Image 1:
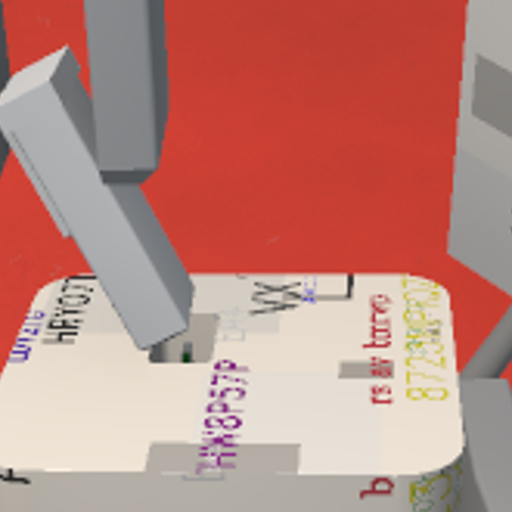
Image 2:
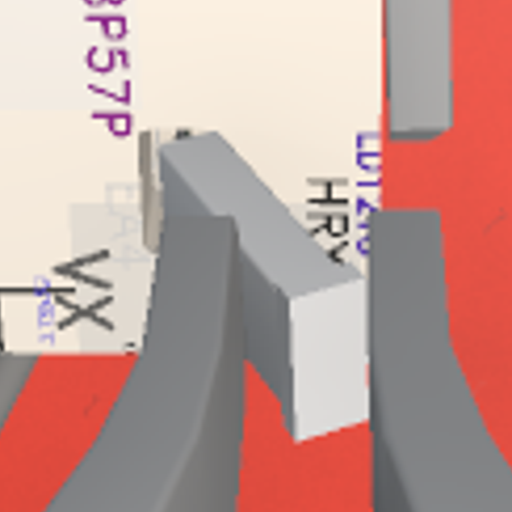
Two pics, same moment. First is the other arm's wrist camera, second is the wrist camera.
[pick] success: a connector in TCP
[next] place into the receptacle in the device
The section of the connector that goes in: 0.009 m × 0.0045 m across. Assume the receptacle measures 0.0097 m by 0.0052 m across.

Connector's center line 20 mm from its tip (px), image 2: (316, 344)
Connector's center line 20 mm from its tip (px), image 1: (43, 100)
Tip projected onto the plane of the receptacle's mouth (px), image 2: (193, 179)
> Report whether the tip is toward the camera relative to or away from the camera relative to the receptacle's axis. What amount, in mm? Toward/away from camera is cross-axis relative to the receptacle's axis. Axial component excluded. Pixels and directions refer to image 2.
Toward, 1 mm
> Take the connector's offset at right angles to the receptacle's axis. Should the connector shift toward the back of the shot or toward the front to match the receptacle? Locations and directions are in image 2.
Toward the back
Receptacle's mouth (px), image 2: (177, 192)
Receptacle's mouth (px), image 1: (184, 337)
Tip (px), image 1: (169, 320)
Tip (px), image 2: (191, 193)
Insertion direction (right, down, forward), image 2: [0.03, -0.58, 0.82]
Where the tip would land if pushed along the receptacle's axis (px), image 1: (170, 342)
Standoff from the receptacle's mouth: 2 mm
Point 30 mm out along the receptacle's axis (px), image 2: (144, 450)
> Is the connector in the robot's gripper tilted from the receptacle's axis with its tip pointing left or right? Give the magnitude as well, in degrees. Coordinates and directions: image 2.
Left, 25.8 deg
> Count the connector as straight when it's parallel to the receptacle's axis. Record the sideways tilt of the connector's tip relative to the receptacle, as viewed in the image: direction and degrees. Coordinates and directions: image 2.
Left, 25.8°
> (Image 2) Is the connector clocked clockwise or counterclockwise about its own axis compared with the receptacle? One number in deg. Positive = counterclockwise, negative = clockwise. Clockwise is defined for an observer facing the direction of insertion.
2.0
